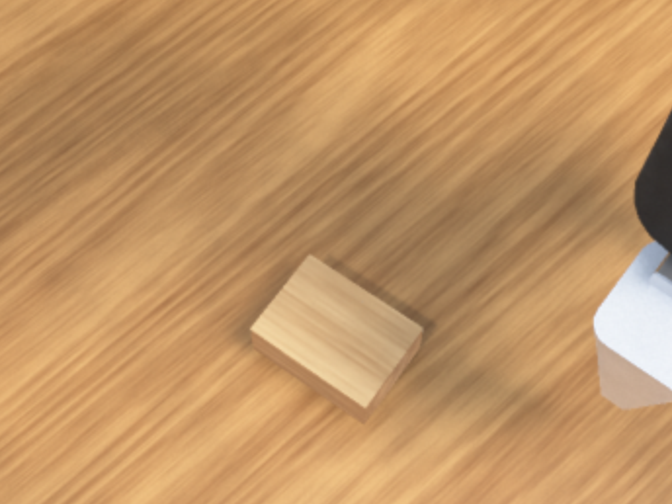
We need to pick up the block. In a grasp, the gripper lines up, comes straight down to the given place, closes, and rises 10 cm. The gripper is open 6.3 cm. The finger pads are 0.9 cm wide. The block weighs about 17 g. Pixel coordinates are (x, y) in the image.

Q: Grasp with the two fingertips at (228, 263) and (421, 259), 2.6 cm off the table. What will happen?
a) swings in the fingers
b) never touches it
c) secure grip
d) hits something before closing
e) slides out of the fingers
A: b
